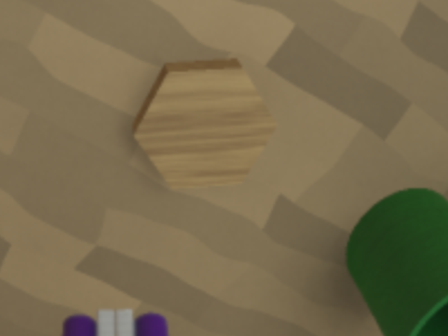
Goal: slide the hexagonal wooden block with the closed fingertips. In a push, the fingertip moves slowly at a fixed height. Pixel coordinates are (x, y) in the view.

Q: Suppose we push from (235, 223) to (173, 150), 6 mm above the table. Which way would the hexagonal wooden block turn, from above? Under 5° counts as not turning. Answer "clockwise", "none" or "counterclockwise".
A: clockwise
